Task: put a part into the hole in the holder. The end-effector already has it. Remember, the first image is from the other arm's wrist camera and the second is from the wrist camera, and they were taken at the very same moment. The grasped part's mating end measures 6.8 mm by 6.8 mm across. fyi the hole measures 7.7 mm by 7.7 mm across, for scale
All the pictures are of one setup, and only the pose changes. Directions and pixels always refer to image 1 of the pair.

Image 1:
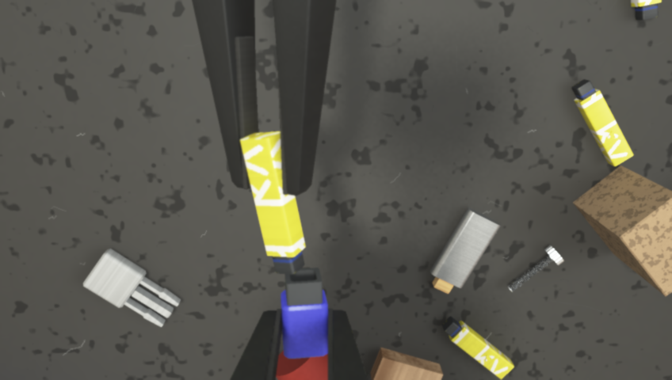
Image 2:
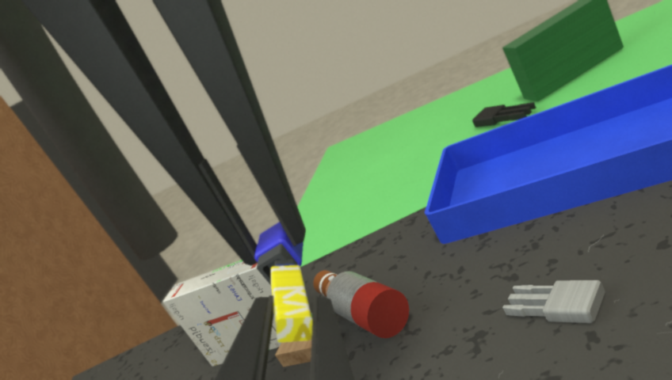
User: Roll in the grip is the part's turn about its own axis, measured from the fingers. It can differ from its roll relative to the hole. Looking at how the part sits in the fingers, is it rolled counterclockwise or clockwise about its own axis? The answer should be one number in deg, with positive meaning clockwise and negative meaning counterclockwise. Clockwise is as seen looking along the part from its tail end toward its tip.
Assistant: 0
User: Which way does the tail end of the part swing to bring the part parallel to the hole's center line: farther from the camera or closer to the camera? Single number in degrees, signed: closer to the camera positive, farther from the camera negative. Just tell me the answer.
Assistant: -1
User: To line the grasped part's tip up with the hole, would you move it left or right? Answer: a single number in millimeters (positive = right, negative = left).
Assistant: 3.7
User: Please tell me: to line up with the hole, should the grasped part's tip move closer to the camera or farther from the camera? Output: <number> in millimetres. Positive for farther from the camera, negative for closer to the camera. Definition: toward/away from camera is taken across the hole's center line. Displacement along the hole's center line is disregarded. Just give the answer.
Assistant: 0.5

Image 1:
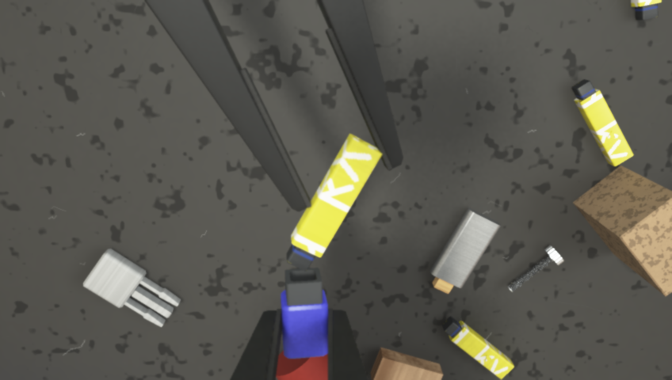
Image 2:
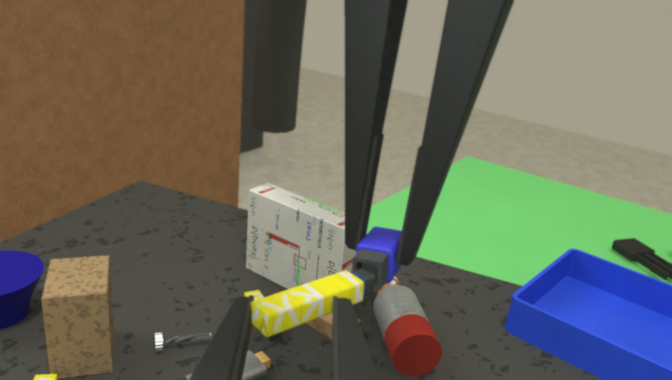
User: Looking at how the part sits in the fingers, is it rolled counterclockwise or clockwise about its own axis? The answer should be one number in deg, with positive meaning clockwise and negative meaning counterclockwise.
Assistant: 2
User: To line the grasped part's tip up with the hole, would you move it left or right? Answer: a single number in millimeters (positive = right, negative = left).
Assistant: 1.9
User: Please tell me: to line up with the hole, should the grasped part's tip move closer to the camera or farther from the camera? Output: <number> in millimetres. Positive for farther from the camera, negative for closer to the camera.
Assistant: 0.1
